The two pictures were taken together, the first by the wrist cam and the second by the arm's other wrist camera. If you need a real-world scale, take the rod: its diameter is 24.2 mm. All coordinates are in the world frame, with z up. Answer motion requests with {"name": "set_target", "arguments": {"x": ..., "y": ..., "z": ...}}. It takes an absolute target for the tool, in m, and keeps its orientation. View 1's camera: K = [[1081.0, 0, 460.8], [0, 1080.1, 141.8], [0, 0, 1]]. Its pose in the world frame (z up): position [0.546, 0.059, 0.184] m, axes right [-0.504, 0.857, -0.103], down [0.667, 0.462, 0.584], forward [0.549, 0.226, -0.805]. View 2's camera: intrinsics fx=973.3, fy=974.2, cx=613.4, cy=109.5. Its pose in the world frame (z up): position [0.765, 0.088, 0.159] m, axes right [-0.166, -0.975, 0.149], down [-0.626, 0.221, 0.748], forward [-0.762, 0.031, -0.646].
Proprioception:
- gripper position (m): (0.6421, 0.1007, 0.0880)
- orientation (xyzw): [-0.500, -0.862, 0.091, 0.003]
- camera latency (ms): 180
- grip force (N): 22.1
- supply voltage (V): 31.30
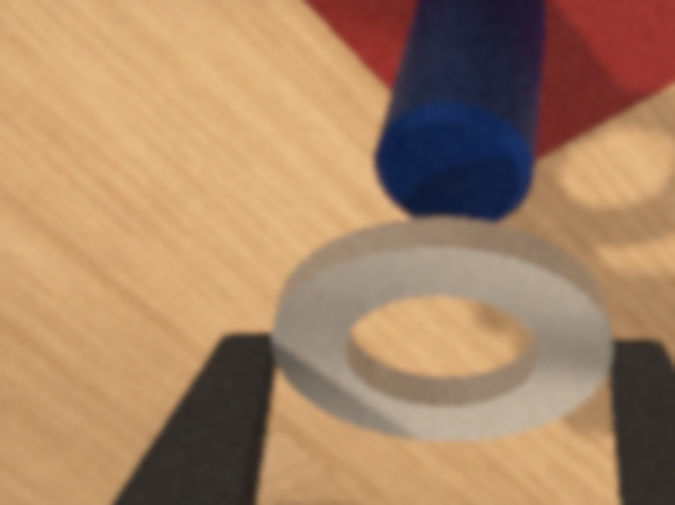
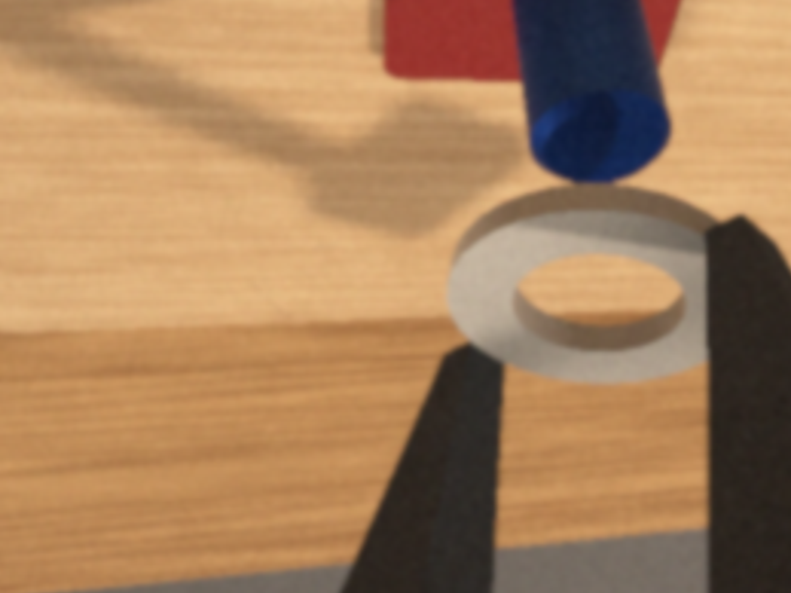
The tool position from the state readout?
(0.6421, 0.1007, 0.0880)
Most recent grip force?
22.1 N
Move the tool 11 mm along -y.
{"name": "set_target", "arguments": {"x": 0.6421, "y": 0.0897, "z": 0.0880}}
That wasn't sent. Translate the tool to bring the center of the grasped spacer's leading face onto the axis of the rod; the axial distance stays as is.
{"name": "set_target", "arguments": {"x": 0.6392, "y": 0.0971, "z": 0.0880}}
